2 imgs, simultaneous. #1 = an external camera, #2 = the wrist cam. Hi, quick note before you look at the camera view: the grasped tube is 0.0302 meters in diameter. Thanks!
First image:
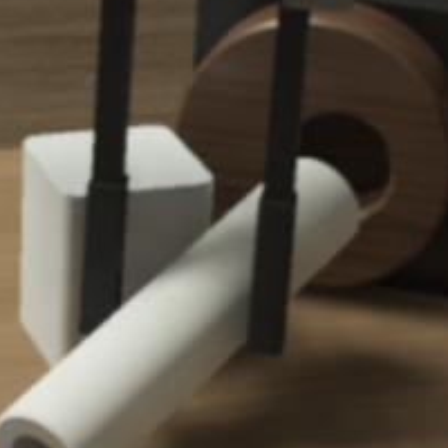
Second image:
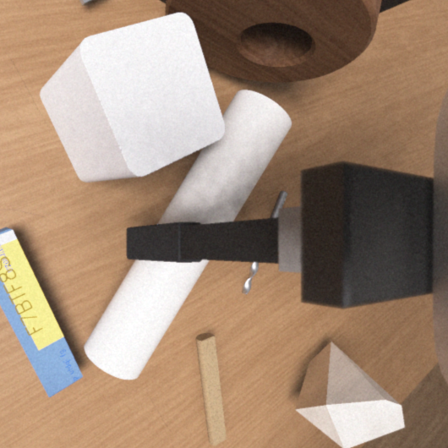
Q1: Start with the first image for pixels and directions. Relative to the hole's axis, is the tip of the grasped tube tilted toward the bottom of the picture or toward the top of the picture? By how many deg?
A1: Up, 11 degrees
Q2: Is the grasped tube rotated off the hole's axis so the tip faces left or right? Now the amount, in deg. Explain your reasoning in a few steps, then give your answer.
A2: Tip at [316, 202]
50 mm back along its center line: [225, 287]
If it were straight, that would be at [274, 267]
The difference has a component of 51.7 px left
At about 3.43 px/mm, that's 51.7 / 3.43 = 15.1 mm
Its back end leans asin(15.1 / 50) = 18° that way, so its tip points right
Answer: Right, 18 degrees
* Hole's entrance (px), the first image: [338, 167]
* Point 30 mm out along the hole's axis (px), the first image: [315, 202]
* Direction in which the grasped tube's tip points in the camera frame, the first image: [0.57, -0.47, 0.67]
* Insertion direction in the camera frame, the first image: [0.30, -0.36, 0.89]
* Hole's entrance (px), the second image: [274, 46]
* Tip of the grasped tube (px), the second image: [262, 111]
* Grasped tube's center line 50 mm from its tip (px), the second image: [207, 202]
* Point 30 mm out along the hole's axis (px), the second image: [262, 110]
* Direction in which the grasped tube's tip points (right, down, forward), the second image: [0.52, -0.85, -0.04]
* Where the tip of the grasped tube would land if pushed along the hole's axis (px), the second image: [275, 47]
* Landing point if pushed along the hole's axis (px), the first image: [338, 167]
